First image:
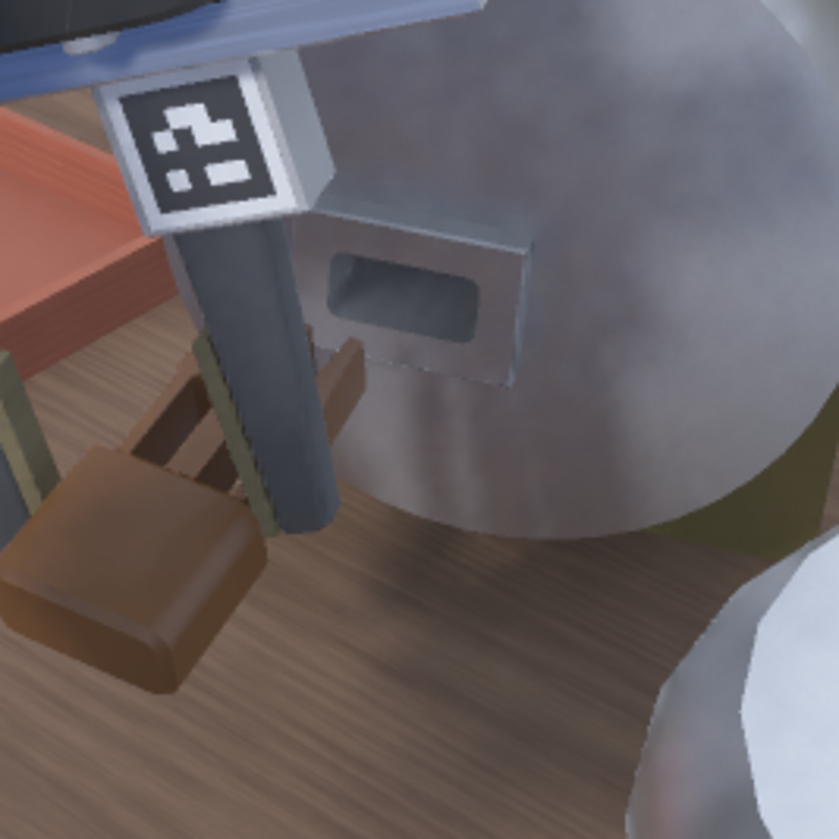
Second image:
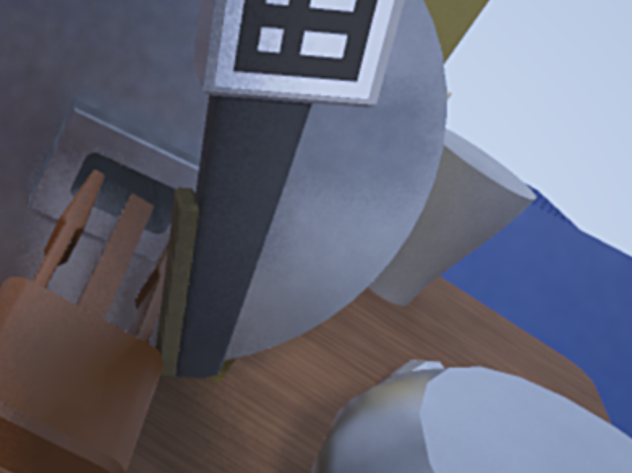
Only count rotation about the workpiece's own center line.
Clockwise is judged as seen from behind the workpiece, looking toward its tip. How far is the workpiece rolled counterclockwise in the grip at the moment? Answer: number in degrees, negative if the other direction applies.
-19

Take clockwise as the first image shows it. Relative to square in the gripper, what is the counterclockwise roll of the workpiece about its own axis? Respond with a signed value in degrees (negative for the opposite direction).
-19

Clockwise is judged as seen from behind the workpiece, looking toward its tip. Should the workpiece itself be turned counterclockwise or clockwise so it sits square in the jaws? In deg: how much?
19° counterclockwise

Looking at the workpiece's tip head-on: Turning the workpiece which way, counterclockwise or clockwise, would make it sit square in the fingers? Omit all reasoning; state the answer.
Clockwise

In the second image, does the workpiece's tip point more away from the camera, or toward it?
Away
